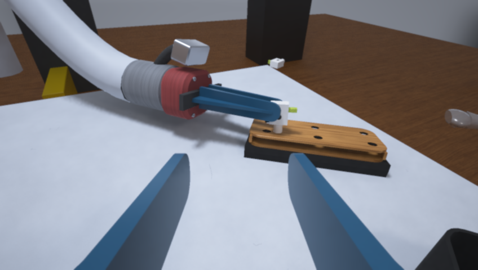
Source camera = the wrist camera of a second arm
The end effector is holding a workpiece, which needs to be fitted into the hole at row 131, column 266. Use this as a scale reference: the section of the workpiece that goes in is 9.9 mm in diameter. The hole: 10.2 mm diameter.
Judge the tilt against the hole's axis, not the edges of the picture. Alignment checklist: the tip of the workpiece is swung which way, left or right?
right
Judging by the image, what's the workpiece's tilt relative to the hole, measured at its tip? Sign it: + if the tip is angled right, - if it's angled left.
4°
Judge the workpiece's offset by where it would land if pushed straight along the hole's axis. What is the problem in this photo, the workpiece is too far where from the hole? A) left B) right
B
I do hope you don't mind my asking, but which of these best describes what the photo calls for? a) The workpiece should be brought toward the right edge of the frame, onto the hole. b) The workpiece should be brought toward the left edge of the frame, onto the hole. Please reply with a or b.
b
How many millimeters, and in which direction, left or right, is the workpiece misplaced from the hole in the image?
12.7 mm, right
